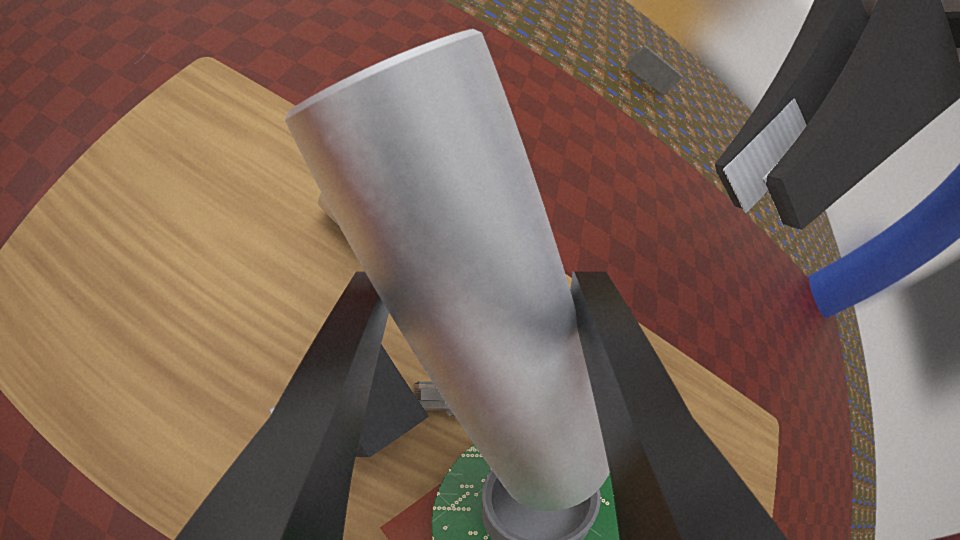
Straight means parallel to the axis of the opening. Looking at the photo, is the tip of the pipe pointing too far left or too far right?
It's pointing too far right.
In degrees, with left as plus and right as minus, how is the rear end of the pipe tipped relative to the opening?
+20°
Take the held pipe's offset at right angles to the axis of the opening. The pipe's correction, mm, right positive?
-1.3 mm
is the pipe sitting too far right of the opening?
yes
